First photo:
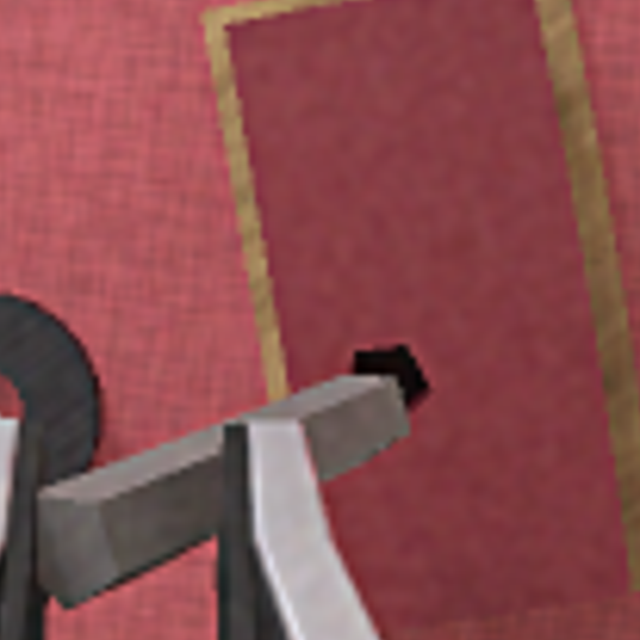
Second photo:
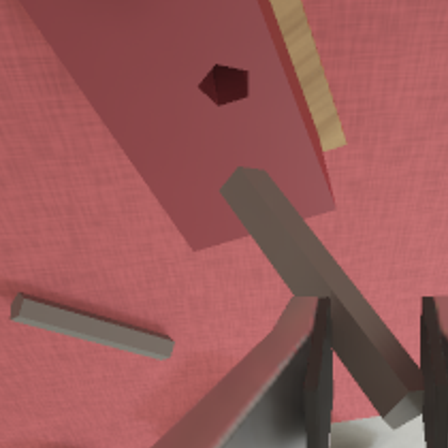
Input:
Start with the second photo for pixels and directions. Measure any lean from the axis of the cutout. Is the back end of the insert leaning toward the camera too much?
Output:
Yes
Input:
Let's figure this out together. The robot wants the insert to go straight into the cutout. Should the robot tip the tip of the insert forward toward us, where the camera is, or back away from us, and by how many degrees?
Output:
Forward toward us, 6 degrees.
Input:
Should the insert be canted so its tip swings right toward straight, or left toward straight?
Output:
Right
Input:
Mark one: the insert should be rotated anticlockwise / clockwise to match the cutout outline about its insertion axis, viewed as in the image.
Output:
anticlockwise
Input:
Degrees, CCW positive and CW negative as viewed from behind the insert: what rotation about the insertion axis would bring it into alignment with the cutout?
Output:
10°
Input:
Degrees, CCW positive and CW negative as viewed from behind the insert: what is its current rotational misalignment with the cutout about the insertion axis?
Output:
-10°
